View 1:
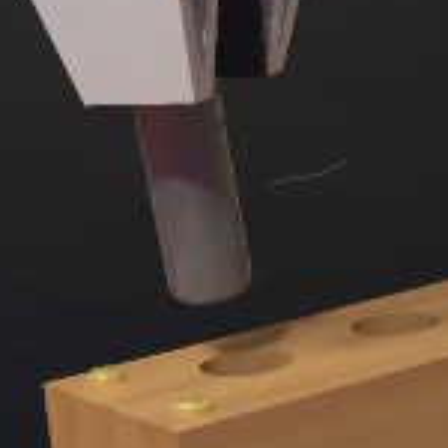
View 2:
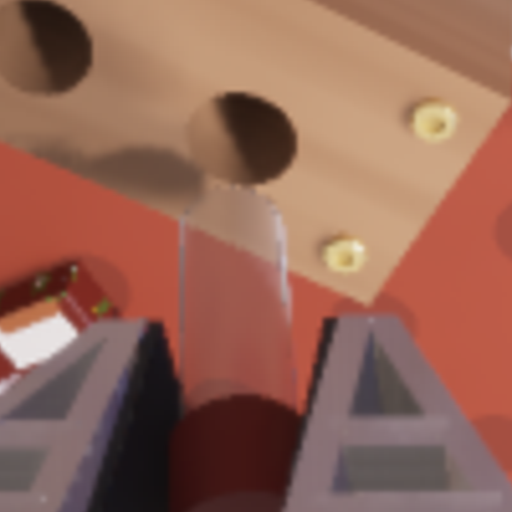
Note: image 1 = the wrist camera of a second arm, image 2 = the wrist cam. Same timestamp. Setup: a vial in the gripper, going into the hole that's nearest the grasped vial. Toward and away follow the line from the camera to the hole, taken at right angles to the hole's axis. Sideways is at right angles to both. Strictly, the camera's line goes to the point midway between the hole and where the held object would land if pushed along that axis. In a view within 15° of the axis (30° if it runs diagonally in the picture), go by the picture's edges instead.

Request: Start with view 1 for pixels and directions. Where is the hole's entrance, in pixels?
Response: (246, 363)
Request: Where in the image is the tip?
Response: (211, 287)
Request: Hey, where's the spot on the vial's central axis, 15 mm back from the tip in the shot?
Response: (189, 171)
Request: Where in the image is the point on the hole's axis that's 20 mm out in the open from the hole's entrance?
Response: (229, 199)
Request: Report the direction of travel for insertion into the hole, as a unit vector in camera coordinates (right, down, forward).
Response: [0.09, 0.95, 0.30]
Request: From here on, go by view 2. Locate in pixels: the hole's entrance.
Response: (241, 140)
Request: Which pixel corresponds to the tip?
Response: (230, 224)
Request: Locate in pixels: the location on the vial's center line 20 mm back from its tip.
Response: (236, 359)
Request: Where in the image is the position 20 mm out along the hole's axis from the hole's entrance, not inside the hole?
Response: (203, 265)
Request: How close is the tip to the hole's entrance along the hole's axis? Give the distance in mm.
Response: 9.3 mm
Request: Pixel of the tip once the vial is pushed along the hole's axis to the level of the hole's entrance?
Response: (247, 168)
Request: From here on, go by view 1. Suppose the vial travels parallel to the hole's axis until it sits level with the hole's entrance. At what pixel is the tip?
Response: (219, 362)
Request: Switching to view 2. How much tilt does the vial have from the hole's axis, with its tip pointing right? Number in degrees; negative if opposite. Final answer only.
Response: -11
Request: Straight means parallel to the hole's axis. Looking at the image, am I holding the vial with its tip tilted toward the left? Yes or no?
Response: Yes
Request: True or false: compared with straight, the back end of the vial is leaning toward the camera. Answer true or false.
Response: true
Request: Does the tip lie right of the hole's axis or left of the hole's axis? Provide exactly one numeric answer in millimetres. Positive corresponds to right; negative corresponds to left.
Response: 1.4
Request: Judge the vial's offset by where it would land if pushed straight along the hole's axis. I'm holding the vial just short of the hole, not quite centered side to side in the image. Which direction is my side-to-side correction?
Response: Leftward.
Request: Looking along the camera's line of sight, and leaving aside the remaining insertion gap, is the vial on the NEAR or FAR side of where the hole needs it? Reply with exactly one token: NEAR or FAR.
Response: FAR
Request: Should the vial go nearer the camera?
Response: Yes
